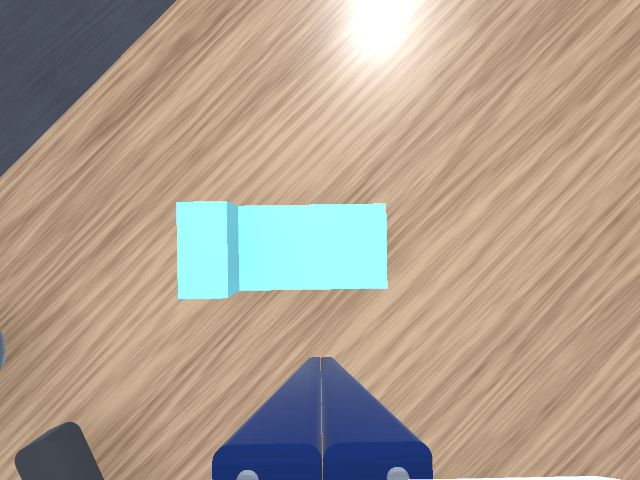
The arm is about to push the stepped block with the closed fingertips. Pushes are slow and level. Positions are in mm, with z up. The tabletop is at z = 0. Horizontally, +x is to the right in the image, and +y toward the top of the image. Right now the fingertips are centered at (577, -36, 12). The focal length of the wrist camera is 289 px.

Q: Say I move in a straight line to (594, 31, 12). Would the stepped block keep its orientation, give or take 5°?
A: No

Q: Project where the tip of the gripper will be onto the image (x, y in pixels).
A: (351, 238)

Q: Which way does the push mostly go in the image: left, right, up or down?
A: up

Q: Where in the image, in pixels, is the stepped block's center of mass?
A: (276, 247)

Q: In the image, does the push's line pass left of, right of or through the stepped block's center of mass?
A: Right of it
